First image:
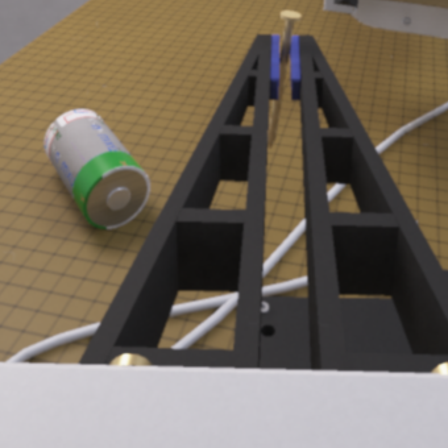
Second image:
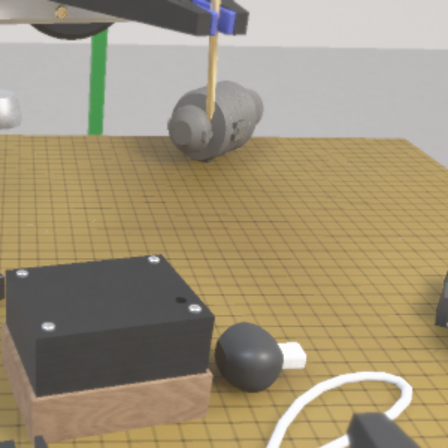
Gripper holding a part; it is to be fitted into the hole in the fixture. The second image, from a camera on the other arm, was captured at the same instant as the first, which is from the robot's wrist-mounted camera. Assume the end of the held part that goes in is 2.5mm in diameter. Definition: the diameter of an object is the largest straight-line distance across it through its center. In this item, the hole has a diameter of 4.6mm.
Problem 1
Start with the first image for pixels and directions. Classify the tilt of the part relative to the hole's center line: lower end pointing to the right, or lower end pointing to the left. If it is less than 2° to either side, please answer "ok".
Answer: Left

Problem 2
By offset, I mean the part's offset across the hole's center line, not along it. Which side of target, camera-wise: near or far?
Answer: Far.

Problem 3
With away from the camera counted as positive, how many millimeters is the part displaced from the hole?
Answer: 3.0 mm

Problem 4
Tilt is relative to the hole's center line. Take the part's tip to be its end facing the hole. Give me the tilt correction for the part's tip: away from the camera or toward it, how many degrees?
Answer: Away from the camera, 3°

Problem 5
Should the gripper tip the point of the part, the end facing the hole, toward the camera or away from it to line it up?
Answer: Away from it

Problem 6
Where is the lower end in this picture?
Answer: (270, 148)

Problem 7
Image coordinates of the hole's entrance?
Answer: (268, 330)

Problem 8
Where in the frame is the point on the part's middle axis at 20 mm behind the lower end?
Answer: (280, 85)

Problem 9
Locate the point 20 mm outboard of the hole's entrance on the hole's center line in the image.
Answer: (269, 280)

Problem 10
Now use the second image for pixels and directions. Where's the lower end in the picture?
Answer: (209, 122)

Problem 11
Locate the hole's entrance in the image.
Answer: (180, 300)

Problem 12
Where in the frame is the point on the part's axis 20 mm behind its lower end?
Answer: (212, 55)

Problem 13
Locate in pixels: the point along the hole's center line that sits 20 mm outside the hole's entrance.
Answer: (187, 249)

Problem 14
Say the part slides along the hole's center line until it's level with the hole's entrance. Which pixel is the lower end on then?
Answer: (185, 303)

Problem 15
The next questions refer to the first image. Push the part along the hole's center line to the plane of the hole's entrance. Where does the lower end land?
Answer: (266, 322)
